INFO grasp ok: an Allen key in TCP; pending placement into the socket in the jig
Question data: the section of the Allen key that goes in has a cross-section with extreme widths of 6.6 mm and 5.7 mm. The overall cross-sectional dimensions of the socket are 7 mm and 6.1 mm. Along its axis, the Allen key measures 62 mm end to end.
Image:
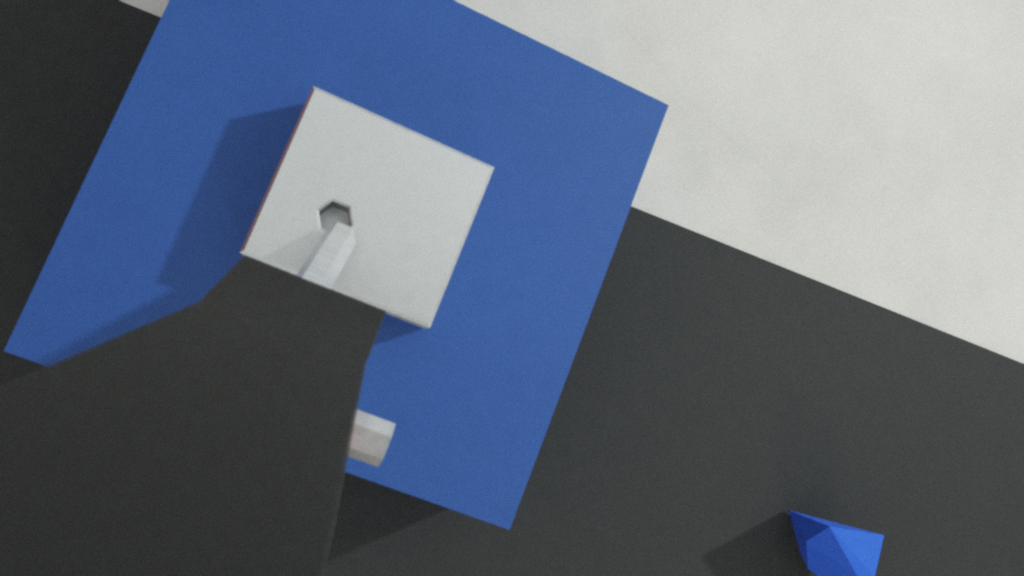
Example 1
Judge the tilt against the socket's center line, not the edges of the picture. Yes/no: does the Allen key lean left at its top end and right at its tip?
yes

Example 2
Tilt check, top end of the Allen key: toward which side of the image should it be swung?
Right

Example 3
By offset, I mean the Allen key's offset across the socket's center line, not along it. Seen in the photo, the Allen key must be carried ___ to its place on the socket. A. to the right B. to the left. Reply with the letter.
B

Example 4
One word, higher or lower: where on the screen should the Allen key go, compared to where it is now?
higher

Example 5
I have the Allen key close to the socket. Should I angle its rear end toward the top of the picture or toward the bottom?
Top
